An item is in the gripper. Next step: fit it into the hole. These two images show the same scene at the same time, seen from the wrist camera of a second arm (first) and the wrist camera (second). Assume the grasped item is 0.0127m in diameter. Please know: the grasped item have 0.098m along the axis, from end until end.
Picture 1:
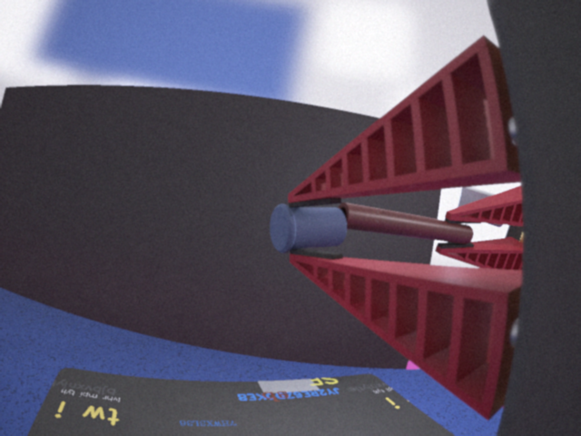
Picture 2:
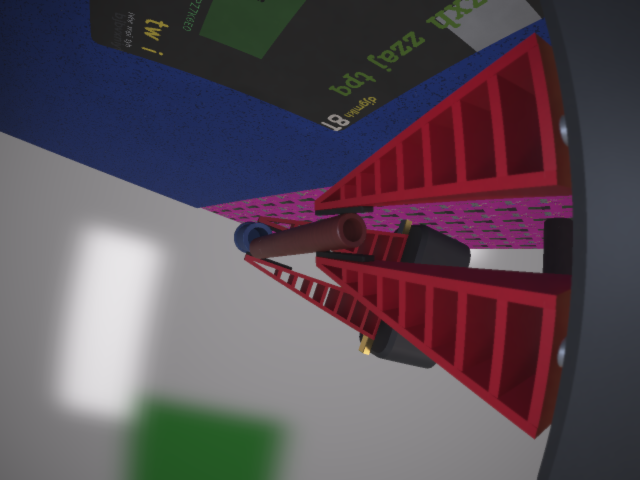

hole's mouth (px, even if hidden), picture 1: (335, 226)
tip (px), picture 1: (342, 215)
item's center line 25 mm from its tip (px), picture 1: (382, 221)
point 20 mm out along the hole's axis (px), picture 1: (367, 225)
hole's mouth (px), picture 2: (258, 238)
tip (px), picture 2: (259, 248)
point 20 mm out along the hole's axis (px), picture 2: (265, 238)
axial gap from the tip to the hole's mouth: 2.3 mm
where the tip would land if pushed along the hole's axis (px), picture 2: (258, 247)
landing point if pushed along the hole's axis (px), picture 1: (338, 215)
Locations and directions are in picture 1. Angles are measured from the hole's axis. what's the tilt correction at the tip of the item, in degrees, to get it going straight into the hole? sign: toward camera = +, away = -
+5°
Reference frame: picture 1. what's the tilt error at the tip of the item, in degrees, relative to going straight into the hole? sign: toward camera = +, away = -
-5°
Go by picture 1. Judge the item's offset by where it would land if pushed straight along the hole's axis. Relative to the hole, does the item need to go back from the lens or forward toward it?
Back from the lens, 2.2 mm.
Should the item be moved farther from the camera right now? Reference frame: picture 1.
Yes
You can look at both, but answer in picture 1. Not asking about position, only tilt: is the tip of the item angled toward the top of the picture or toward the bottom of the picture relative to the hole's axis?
up
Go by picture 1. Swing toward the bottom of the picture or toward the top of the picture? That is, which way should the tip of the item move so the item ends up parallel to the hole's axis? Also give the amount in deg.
down, 8°
